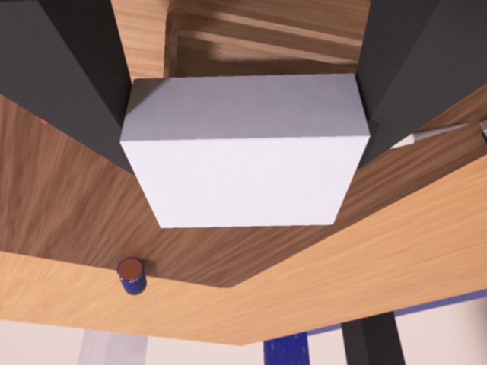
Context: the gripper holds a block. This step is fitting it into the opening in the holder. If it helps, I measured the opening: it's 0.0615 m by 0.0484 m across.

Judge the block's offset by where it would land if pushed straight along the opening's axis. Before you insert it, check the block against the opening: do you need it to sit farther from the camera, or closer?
Farther
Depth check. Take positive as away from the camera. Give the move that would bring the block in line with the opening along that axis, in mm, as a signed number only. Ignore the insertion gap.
+1.8
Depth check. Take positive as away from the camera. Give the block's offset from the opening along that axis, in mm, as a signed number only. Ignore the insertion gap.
-1.8
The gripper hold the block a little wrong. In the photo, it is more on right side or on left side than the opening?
Left side
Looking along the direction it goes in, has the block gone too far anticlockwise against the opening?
Yes
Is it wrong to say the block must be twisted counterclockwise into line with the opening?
Yes
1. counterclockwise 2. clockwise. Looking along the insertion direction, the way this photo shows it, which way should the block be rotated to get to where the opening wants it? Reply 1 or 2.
2
